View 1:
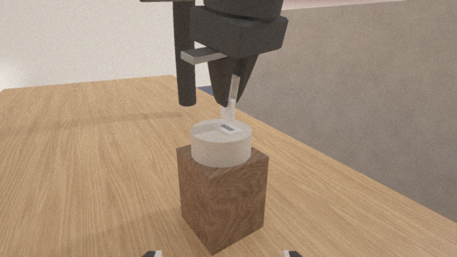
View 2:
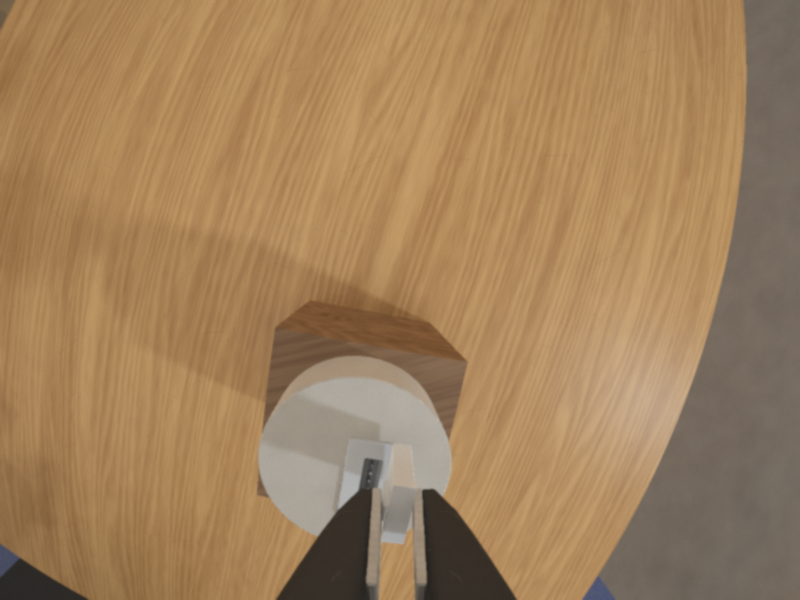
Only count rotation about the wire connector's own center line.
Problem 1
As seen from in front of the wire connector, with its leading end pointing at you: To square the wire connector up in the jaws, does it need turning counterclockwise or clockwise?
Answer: Clockwise

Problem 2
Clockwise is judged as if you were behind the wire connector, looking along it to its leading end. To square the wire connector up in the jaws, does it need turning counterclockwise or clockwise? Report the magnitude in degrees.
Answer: Counterclockwise, 10°

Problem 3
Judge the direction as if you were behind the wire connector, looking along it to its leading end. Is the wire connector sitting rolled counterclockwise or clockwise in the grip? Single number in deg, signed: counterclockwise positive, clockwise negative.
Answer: -10
